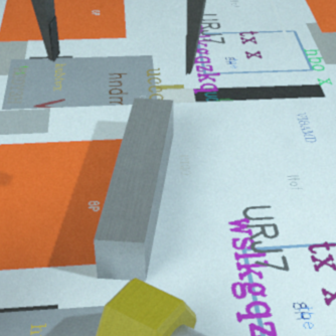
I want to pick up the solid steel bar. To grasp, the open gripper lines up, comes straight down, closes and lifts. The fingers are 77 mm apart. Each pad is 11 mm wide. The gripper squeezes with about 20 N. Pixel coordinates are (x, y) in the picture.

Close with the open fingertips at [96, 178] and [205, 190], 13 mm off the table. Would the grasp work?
Yes
